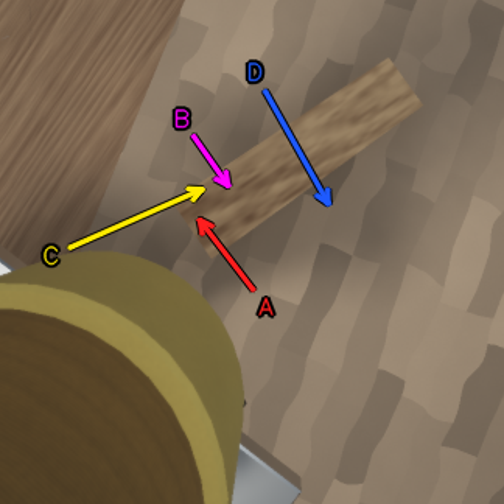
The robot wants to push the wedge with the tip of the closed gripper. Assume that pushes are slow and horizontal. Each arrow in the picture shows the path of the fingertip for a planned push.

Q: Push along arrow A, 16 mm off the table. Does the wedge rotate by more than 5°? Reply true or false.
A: true
